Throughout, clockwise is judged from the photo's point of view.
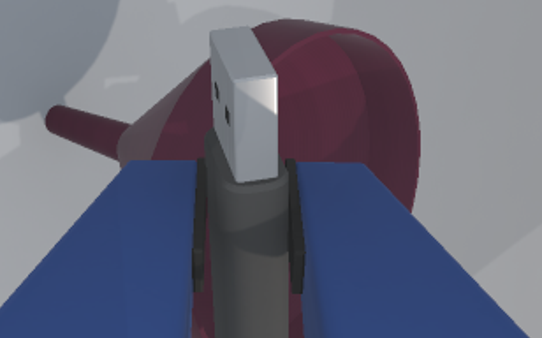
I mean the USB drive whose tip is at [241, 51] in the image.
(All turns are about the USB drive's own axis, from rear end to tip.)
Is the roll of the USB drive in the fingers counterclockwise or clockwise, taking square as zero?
counterclockwise

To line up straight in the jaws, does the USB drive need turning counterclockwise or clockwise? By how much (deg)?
clockwise, 12.4°
